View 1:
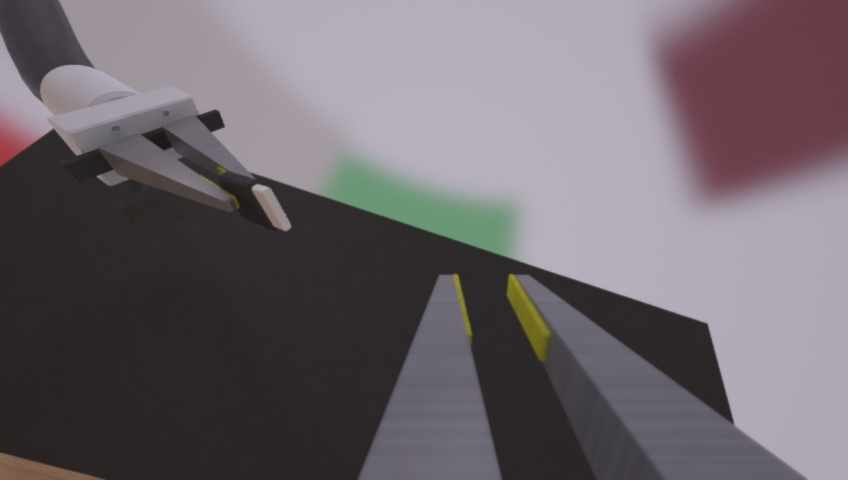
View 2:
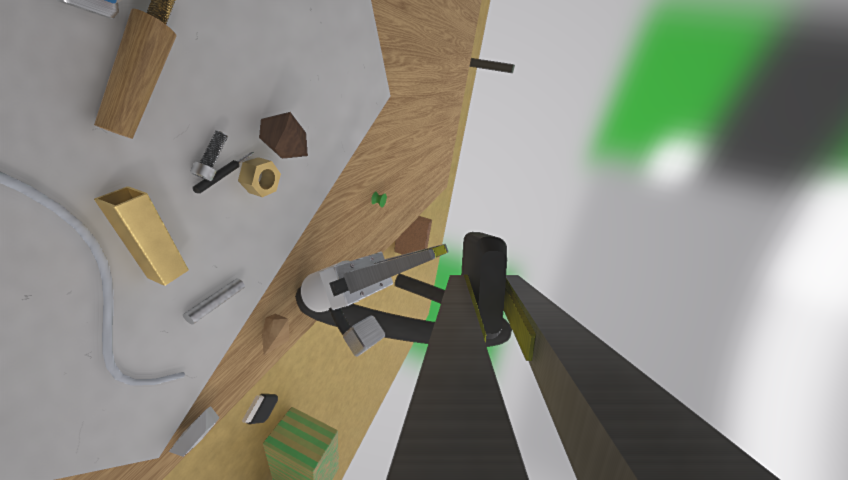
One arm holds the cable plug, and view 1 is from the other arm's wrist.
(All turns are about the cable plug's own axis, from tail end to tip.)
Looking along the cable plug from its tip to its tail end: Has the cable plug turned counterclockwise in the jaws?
yes
